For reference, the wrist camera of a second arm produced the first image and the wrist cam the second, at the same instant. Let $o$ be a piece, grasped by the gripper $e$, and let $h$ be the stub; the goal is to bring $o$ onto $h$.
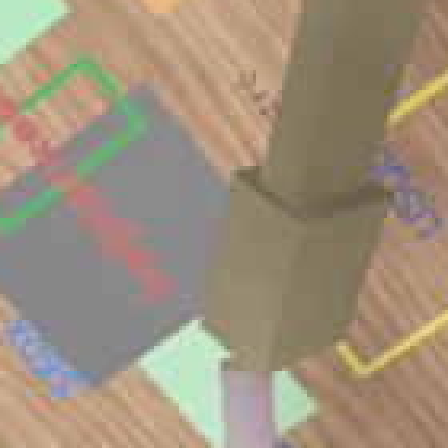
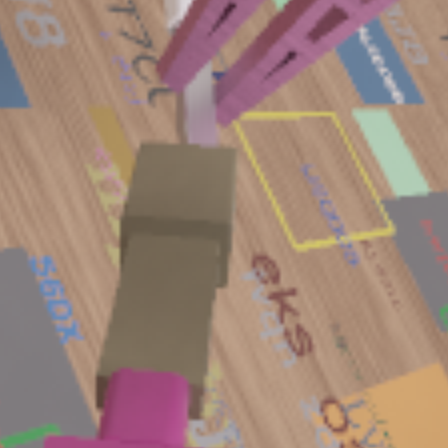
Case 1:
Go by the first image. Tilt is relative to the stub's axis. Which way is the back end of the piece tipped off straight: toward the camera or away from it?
The back end is tipped toward the camera.

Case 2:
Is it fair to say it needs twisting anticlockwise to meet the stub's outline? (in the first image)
No

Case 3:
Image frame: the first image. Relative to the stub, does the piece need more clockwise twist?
Yes.

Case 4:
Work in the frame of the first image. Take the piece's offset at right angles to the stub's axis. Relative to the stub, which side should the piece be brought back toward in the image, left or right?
Left

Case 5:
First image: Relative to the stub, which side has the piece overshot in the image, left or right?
Right

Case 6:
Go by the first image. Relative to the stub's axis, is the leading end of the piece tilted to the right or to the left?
left

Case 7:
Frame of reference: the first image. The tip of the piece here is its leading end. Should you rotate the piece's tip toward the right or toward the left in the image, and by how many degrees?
Toward the right, 13°
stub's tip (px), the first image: (246, 364)
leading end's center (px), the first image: (272, 333)
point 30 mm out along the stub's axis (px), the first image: (239, 123)
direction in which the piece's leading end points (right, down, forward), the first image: [-0.21, 0.85, 0.47]
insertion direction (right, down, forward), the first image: [0.02, 0.90, 0.43]
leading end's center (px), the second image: (188, 174)
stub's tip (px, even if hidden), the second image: (199, 165)
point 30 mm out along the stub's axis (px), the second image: (209, 320)
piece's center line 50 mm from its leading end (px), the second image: (146, 413)
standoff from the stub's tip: 4.6 mm
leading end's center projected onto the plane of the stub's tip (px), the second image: (187, 153)
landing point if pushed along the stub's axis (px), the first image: (273, 366)

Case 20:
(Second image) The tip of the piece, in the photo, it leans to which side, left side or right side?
right

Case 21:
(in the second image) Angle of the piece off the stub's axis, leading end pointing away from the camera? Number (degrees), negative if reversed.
12

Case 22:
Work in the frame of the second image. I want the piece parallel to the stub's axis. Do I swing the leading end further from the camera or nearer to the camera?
nearer

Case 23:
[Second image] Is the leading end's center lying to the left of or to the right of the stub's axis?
left

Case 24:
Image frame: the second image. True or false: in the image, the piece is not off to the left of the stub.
False
